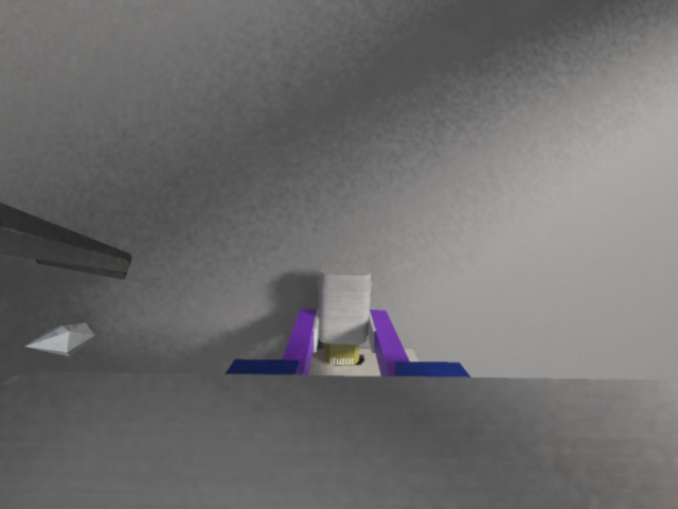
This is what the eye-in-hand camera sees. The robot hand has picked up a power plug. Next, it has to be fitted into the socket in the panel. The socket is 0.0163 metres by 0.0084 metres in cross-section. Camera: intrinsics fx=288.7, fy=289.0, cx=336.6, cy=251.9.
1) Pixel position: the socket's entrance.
(347, 359)
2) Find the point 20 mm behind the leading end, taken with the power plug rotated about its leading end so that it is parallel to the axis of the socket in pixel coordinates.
(342, 319)
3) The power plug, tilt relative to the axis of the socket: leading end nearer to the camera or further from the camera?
Further
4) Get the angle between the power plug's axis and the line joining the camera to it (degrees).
50
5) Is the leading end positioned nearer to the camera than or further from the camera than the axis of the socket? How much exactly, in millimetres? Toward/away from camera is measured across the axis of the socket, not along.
2.5 mm nearer
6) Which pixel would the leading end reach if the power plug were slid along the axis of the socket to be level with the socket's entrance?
(341, 362)
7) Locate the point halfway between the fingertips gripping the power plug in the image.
(342, 318)
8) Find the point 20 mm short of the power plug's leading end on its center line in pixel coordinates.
(343, 322)
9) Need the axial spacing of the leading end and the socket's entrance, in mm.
1.6
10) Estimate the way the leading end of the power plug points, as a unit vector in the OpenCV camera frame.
[-0.03, 0.94, 0.34]
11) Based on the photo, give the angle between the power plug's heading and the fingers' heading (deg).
79
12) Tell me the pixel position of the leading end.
(341, 359)
